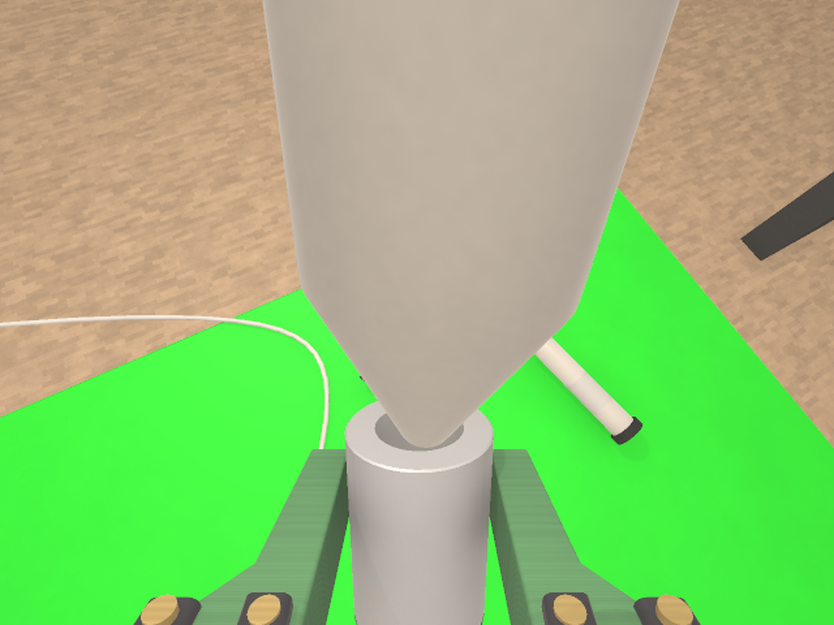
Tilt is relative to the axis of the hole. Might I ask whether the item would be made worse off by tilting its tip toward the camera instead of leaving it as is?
No
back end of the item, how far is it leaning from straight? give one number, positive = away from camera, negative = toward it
-20°
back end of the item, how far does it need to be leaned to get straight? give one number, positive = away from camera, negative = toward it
+20°
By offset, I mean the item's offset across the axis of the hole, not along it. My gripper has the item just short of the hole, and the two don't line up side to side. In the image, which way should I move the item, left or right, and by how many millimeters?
Left, 0.7 mm
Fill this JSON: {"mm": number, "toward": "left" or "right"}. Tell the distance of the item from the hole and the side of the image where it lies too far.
{"mm": 0.7, "toward": "right"}
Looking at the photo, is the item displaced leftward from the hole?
No
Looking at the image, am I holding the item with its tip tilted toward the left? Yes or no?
Yes
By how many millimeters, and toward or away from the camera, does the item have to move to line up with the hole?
52.0 mm away from the camera.
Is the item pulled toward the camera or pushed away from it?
pulled
